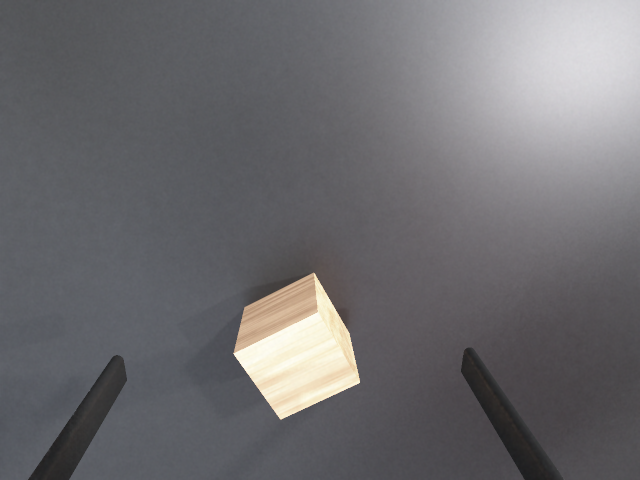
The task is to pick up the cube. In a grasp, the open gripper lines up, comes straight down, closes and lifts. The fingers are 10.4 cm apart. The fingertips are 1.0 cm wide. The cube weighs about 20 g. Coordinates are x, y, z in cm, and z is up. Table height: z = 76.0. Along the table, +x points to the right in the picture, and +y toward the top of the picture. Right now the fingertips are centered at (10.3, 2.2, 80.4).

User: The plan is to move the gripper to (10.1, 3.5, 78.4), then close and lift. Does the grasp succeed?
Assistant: No
